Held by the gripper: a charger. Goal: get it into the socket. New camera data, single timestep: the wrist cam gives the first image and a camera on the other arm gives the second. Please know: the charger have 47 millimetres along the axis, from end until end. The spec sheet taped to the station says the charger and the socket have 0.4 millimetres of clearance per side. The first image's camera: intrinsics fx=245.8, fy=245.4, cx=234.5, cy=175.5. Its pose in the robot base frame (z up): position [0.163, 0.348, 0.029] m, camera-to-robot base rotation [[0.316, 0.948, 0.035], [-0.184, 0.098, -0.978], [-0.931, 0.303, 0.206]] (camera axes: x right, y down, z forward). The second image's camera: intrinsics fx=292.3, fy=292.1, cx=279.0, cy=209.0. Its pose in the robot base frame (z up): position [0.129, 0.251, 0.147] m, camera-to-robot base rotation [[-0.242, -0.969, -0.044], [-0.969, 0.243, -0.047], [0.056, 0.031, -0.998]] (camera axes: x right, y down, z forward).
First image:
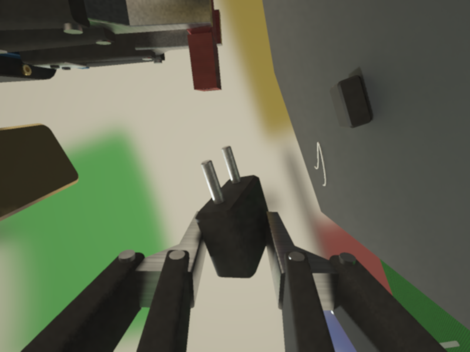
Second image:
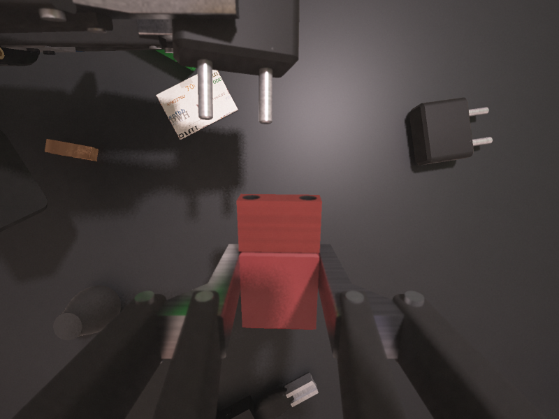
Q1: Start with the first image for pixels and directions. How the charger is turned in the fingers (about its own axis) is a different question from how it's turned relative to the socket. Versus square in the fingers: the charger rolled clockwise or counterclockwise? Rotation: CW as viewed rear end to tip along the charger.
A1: Counterclockwise
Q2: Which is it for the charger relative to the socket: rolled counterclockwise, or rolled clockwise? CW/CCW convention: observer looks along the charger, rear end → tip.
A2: Counterclockwise
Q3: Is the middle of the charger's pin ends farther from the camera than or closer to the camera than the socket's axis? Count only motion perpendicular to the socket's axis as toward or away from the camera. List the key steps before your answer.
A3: The first image: tip at (216, 153), socket at (209, 89)
The second image: tip at (236, 121), socket at (279, 197)
Let g be the gap along the axis, d the offset away from the first image's camera, and s the offset to the right in the first image
s ≈ 0.1 mm
In the first image it looks 24.0 mm out along the axis: 1.0 g + 0.04 d = 24.0
In the second image it looks -13.6 mm across the axis (right is positive): 0.99 d + 0.14 s = -13.6
Solving: g = 24.6 mm, d = -13.8 mm
Answer: Closer
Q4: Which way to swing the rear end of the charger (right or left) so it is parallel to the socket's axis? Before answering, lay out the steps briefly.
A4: Tip at (216, 153)
30 mm back along its center line: (238, 218)
If it were straight, that would be at (223, 220)
The difference has a component of 14.5 px right
At about 2.31 px/mm, that's 14.5 / 2.31 = 6.3 mm
Its rear end leans asin(6.3 / 30) = 12° that way, so its tip points left
Answer: Left
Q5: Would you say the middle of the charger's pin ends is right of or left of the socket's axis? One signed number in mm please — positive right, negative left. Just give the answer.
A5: 0.1
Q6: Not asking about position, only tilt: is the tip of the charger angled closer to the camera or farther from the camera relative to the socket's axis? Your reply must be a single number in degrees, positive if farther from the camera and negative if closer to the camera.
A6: 1
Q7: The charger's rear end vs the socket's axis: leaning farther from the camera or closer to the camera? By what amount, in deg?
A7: Closer, 1 deg
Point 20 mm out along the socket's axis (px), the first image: (214, 137)
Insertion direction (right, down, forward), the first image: [-0.08, -0.95, -0.30]
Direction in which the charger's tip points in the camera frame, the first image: [-0.29, -0.91, -0.29]
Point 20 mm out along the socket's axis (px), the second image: (279, 136)
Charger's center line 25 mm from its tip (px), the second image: (236, 37)
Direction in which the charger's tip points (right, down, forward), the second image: [-0.01, 1.00, 0.10]
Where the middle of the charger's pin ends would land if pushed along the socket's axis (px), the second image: (239, 195)
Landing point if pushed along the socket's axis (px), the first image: (209, 88)
